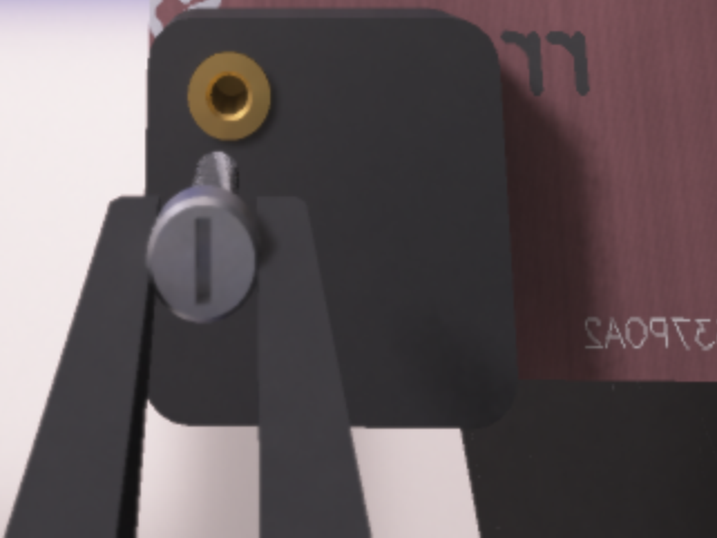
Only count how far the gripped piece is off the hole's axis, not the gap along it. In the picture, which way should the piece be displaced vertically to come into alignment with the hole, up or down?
Up

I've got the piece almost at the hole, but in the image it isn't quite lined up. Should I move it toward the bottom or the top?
top

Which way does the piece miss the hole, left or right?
left

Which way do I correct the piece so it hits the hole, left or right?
right

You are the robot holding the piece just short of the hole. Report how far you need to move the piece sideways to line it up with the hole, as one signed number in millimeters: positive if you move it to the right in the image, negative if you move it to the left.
+0.7 mm
